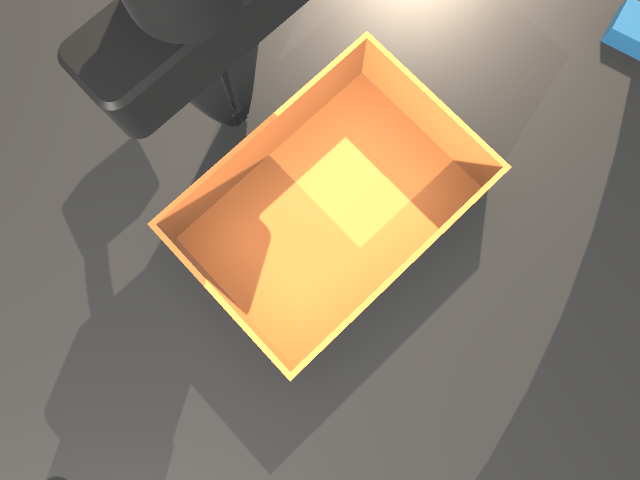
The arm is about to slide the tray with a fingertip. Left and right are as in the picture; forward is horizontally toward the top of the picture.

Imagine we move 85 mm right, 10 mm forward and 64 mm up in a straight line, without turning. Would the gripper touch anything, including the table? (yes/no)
yes
